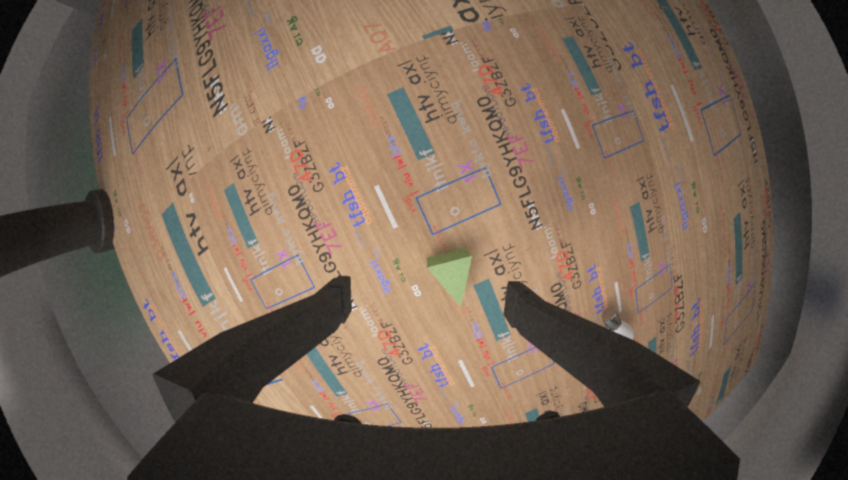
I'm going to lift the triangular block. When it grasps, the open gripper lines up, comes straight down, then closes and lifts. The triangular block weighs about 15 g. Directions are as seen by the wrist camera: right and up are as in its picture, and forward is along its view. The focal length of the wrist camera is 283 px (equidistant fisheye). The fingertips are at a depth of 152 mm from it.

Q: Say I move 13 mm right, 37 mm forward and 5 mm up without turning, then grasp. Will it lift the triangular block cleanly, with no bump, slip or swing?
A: No.

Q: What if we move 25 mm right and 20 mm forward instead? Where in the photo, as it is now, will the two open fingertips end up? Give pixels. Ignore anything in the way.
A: [399, 288] and [532, 290]

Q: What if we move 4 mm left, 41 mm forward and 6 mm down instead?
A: [361, 290] and [483, 294]

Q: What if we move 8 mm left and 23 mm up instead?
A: [336, 251] and [491, 257]

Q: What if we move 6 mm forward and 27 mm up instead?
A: [353, 245] and [503, 250]
